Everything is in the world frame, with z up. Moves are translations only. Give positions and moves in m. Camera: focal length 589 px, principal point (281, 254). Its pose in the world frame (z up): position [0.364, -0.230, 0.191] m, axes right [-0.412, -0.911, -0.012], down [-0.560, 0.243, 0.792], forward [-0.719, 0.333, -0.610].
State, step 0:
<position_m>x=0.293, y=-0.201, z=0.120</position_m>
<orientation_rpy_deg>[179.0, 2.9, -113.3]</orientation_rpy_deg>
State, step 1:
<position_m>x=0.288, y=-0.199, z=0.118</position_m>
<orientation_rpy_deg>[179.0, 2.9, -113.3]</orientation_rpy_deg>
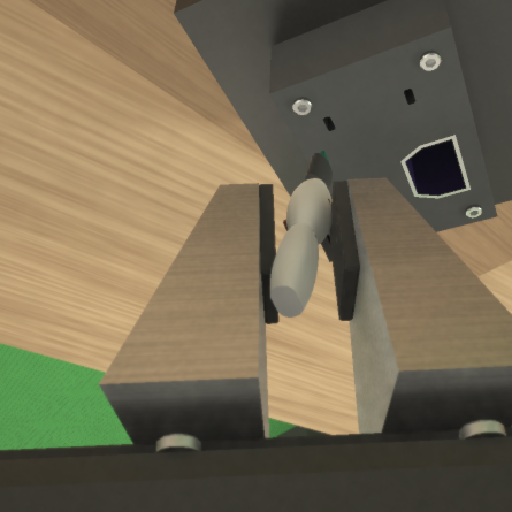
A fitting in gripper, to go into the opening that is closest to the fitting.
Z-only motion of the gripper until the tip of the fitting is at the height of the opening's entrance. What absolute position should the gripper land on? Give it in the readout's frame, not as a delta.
x=0.288, y=-0.199, z=0.107

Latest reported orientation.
[179.0, 2.9, -113.3]

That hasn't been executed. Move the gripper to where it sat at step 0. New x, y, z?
x=0.293, y=-0.201, z=0.120
